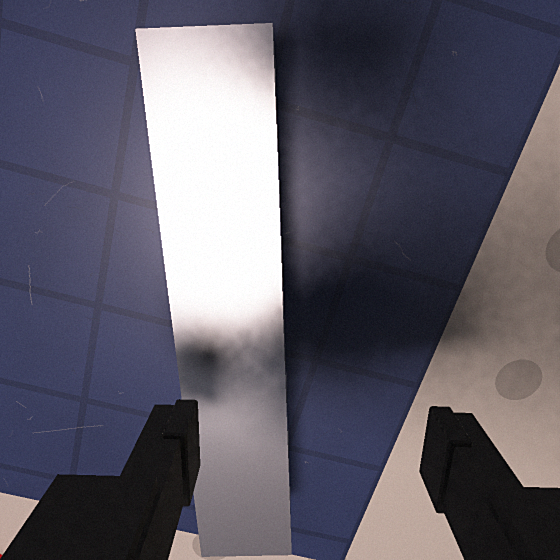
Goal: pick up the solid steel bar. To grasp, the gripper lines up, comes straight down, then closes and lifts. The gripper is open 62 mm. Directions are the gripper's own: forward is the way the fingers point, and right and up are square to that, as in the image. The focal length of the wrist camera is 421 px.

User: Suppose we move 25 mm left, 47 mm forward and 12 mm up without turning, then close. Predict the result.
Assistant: It's held firmly, and lifts cleanly.

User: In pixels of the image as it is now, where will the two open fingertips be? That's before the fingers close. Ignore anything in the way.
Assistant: (153, 322) and (320, 326)

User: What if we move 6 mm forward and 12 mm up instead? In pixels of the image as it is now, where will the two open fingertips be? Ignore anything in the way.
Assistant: (202, 383) and (422, 389)
